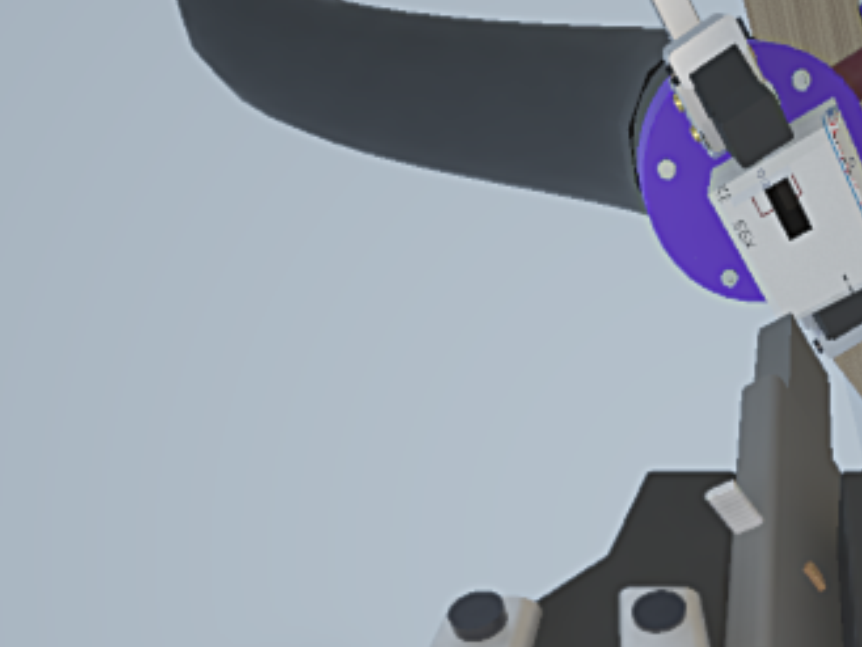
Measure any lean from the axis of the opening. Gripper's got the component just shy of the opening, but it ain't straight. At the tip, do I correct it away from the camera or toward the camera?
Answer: Away

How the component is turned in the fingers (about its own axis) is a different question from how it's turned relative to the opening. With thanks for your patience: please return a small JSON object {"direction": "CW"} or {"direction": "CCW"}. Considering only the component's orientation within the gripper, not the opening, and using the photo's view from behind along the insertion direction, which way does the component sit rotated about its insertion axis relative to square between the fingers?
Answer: {"direction": "CCW"}

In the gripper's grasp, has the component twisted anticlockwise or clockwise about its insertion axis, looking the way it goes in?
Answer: Anticlockwise

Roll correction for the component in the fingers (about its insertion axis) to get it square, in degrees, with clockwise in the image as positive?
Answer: 29°

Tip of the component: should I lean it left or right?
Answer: Left.

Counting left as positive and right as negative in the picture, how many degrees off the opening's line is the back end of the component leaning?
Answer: 3°

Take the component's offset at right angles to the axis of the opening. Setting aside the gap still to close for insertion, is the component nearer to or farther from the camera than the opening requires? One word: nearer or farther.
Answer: nearer
